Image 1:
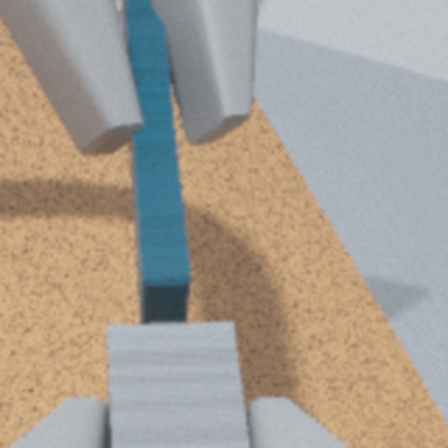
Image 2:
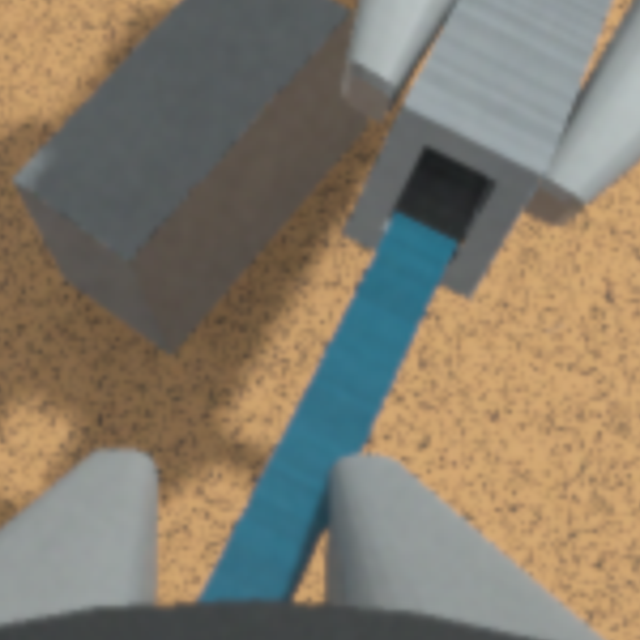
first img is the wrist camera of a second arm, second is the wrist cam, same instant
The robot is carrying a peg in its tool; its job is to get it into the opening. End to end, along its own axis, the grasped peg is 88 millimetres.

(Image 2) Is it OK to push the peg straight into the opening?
Yes. It's lined up and straight, so push it straight in.

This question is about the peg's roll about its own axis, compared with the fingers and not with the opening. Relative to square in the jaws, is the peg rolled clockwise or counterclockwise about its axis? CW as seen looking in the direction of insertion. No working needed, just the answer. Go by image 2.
clockwise
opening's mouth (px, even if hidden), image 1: (166, 369)
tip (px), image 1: (165, 310)
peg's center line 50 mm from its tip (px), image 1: (148, 95)
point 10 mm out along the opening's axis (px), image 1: (162, 315)
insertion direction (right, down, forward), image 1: [0.08, 0.72, -0.69]
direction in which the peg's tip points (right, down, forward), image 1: [0.07, 0.72, -0.69]
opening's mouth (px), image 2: (438, 206)
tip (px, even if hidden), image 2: (407, 261)
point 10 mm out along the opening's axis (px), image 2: (411, 264)
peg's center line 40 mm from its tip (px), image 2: (270, 544)
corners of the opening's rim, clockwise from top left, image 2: (424, 144), (498, 181), (450, 265), (381, 230)
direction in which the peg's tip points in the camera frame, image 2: [0.37, -0.61, 0.71]
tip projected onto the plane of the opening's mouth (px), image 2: (436, 201)
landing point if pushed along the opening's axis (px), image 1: (170, 367)
